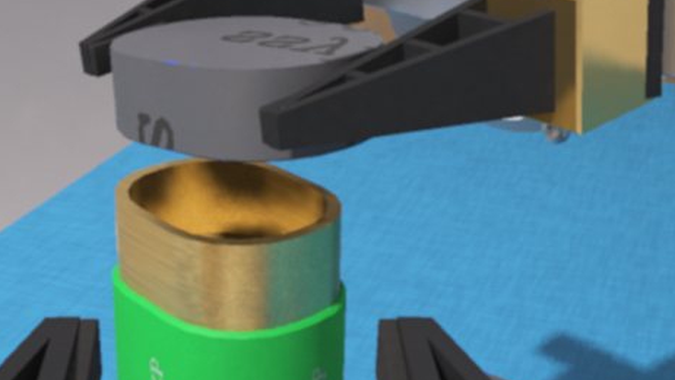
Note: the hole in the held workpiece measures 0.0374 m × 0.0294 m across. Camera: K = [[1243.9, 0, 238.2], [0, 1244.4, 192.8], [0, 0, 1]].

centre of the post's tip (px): (226, 196)
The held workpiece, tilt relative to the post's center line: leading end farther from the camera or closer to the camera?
closer
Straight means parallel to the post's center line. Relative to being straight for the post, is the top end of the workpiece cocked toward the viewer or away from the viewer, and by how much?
Away from the viewer, 3.7°
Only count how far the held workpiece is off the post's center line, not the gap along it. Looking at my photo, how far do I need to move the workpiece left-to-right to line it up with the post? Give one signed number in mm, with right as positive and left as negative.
-3 mm
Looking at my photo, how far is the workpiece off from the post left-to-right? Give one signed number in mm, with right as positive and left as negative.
+3 mm
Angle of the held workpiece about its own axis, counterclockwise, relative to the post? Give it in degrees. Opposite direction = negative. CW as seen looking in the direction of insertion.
8.0
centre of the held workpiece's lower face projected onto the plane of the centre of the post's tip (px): (249, 194)
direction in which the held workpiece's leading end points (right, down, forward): [0.05, 0.95, 0.31]
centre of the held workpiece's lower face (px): (248, 125)
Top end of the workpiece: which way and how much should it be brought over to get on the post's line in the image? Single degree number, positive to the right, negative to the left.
2.6°
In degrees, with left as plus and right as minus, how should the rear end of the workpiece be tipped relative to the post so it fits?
-2.6°
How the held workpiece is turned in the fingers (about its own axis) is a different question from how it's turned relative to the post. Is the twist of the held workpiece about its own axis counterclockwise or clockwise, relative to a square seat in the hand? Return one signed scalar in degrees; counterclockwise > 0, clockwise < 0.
8.0
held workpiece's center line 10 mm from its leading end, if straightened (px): (248, 59)
